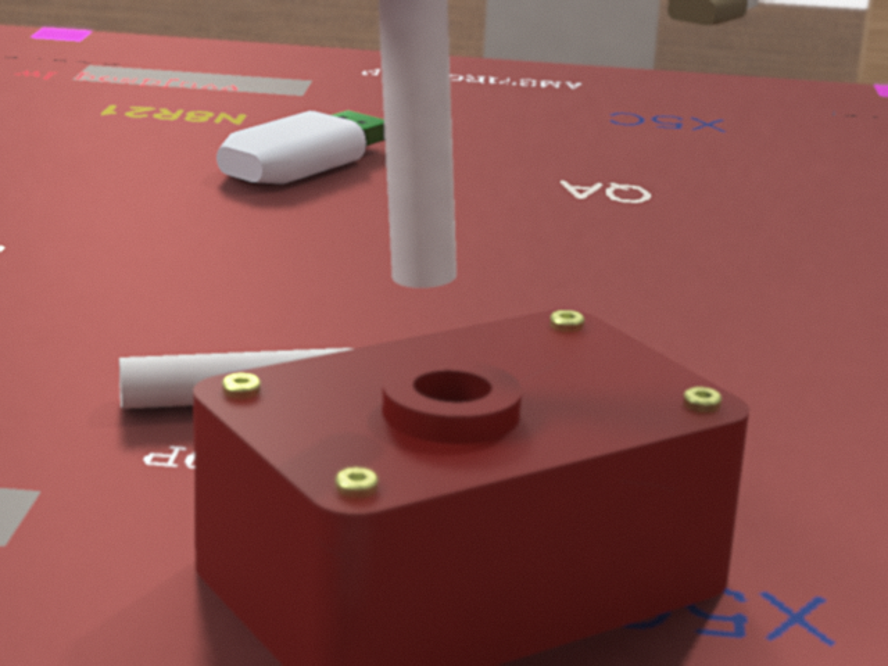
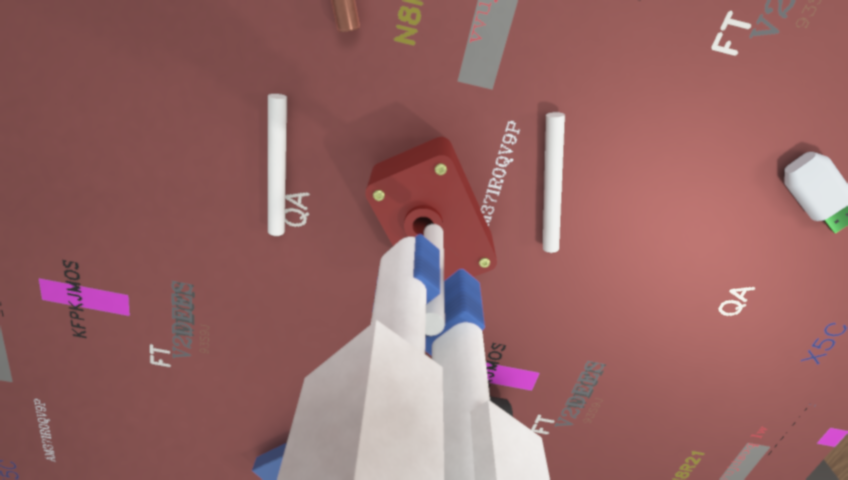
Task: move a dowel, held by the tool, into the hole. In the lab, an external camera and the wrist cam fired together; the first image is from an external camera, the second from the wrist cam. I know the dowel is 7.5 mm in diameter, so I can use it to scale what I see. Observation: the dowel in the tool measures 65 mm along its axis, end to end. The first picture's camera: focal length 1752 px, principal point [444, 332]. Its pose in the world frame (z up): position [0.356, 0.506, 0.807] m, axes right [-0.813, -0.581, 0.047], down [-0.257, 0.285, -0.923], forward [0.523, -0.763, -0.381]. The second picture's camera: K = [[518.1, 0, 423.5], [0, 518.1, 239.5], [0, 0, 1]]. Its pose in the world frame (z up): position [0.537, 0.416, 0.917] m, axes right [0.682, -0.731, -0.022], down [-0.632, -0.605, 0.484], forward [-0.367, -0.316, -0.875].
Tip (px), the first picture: [424, 275]

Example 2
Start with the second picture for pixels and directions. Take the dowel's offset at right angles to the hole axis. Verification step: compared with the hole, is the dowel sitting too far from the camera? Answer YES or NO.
NO
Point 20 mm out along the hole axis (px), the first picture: [461, 224]

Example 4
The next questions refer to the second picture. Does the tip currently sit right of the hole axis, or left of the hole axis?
Right

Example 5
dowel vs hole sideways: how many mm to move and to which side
4.3 mm, left
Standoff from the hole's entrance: 12.1 mm

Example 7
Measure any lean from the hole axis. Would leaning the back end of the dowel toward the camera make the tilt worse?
Yes

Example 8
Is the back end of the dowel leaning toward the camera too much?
Yes
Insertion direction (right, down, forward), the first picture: [-0.05, 0.92, 0.38]
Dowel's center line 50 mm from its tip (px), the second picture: [431, 297]
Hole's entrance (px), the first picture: [452, 386]
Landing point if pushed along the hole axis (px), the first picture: [420, 371]
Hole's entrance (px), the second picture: [423, 226]
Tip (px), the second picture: [433, 233]
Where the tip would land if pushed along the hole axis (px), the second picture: [433, 219]
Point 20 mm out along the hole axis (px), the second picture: [422, 250]
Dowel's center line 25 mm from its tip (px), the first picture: [415, 65]

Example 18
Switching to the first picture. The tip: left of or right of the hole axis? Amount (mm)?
Left, 3.9 mm

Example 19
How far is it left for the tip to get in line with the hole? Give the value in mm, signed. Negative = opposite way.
-3.9
